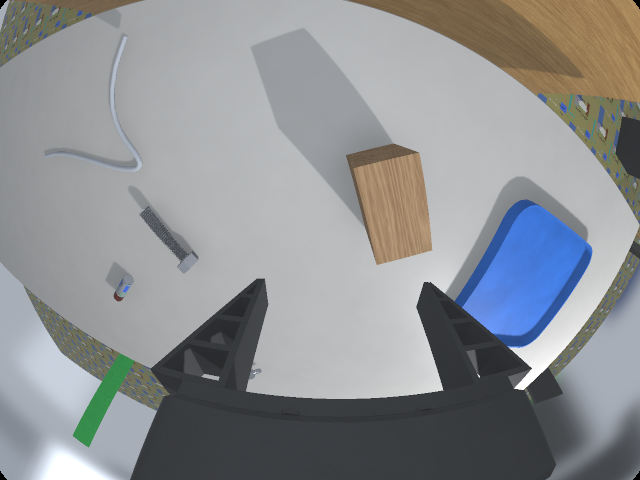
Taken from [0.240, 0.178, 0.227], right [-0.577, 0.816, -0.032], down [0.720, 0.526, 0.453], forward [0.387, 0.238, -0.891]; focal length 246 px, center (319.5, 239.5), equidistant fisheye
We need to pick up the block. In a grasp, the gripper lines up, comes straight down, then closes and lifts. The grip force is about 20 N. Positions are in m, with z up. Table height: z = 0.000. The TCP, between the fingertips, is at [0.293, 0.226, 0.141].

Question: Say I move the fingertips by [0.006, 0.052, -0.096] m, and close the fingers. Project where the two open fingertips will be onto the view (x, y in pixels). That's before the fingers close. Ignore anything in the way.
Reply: [340, 253] and [419, 255]

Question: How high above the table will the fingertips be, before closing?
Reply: 0.044 m

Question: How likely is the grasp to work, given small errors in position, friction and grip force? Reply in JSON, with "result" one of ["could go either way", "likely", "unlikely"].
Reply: {"result": "unlikely"}

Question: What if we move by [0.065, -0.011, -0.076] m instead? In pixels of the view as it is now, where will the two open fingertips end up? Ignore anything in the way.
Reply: [239, 275] and [324, 280]

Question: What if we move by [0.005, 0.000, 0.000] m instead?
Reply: [261, 298] and [412, 302]

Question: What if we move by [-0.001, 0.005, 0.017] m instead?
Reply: [270, 320] and [439, 321]

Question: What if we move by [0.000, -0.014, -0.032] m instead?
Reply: [258, 244] and [387, 248]

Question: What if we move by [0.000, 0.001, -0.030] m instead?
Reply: [279, 258] and [405, 262]

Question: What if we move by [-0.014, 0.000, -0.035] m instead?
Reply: [292, 235] and [418, 239]

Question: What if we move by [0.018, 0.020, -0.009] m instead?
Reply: [286, 319] and [414, 320]
